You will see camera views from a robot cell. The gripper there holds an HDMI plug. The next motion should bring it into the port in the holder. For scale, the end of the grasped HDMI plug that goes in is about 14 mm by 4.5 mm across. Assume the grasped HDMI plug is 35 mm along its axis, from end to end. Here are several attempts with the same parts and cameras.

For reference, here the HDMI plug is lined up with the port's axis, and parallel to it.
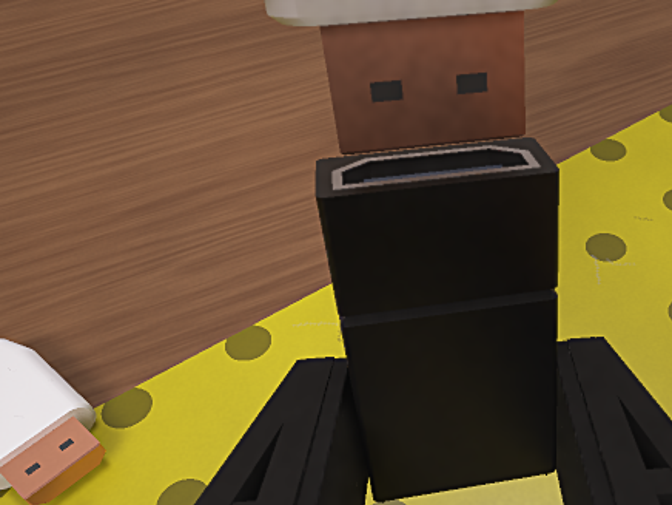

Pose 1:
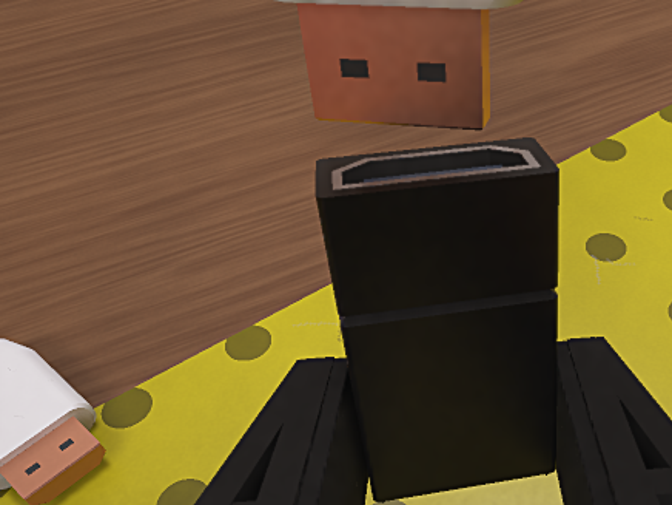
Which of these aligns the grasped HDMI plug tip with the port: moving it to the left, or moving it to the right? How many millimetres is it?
Right, 1.8 mm
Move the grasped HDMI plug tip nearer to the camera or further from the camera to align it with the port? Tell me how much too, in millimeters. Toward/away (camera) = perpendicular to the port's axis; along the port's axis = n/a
Nearer, 4.7 mm
